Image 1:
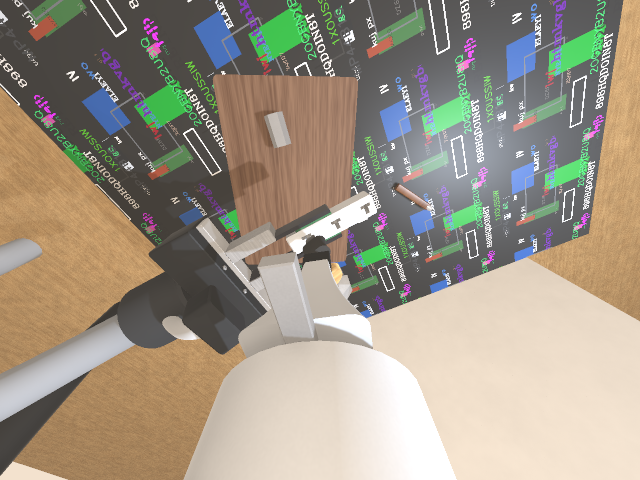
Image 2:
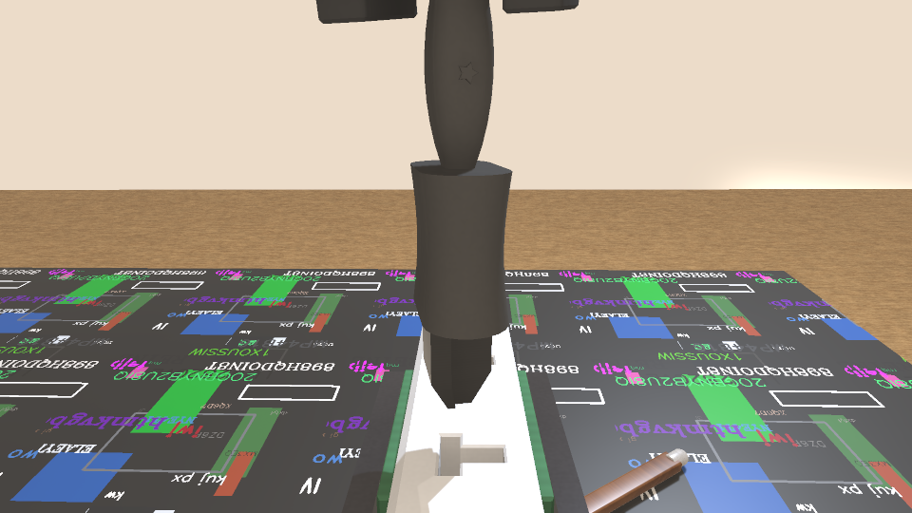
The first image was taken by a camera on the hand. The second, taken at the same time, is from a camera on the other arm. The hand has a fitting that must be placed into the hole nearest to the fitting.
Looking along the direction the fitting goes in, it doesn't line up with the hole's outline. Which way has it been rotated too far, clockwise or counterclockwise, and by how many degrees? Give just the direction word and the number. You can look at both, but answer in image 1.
counterclockwise 11.0
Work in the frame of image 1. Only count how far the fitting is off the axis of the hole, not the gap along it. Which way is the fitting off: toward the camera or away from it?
Toward the camera, 3.1 mm.
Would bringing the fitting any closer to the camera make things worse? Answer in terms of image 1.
Yes
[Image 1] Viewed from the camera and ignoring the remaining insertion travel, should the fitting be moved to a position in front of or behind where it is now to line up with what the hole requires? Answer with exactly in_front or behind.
behind
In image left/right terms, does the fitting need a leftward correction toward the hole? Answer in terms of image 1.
Yes
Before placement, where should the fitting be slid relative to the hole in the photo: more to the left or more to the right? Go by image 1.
It should be slid more to the left.
